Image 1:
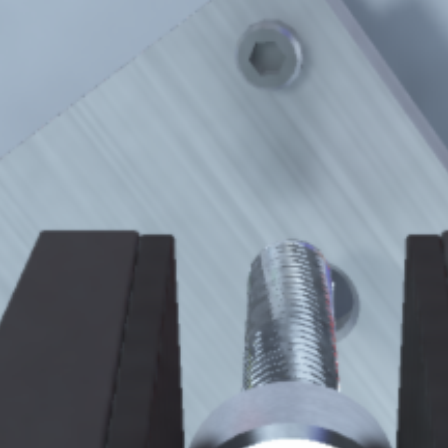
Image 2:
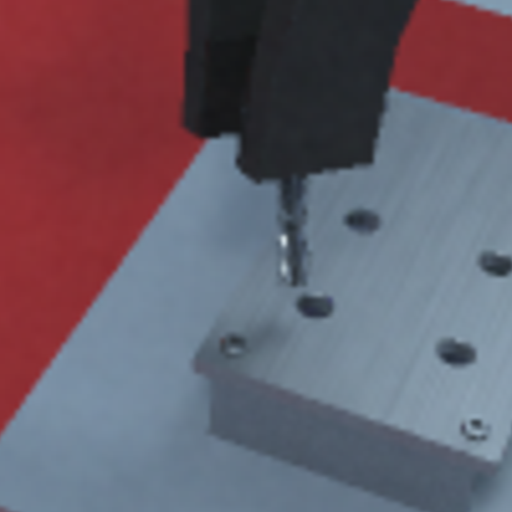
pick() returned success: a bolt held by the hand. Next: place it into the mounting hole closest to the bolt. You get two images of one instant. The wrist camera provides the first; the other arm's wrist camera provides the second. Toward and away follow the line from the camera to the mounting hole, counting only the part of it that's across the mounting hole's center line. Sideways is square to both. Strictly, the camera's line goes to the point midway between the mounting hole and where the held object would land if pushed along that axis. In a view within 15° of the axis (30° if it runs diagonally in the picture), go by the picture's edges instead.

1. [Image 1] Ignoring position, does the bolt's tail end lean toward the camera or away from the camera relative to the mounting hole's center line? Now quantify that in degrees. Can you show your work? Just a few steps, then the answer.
Tip at [290, 277]
20 mm back along its center line: [290, 403]
If it were straight, that would be at [223, 403]
The difference has a component of 26.8 px toward the camera
At about 14.68 px/mm, that's 26.8 / 14.68 = 1.8 mm
Its tail end leans asin(1.8 / 20) = 5° that way, so its tip points away from the camera
Answer: Toward, 5°
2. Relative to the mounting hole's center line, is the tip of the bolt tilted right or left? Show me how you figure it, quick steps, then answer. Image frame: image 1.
Tip at [290, 277]
20 mm back along its center line: [290, 403]
If it were straight, that would be at [223, 403]
The difference has a component of 59.6 px right
At about 16.91 px/mm, that's 59.6 / 16.91 = 3.5 mm
Its tail end leans asin(3.5 / 20) = 10° that way, so its tip points left
Answer: Left
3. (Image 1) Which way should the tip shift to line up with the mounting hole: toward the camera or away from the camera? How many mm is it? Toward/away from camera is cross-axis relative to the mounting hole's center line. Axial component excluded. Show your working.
Image 1: tip at [290, 277], mounting hole at [311, 303]
Image 2: tip at [293, 279], mounting hole at [315, 304]
Let g be the gap along the axis, d the offset away from image 1's camera, and s the offset to the right in image 1
s ≈ -2.3 mm
In image 1 it looks -1.0 mm out along the axis: 0.43 g + 0.9 d + 0.02 s = -1.0
In image 2 it looks 4.0 mm out along the axis: 0.74 g + 0.17 d + 0.65 s = 4.0
Solving: g = 8.6 mm, d = -5.2 mm
Answer: Away, 5.2 mm
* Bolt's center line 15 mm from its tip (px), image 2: [292, 207]
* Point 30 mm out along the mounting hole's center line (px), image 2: [334, 178]
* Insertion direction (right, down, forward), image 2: [-0.03, 0.77, 0.64]
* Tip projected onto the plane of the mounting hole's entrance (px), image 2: [289, 314]
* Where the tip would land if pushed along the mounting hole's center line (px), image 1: [312, 234]
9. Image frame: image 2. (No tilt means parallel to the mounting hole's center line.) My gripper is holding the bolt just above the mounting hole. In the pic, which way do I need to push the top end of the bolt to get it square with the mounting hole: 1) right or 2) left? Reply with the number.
1
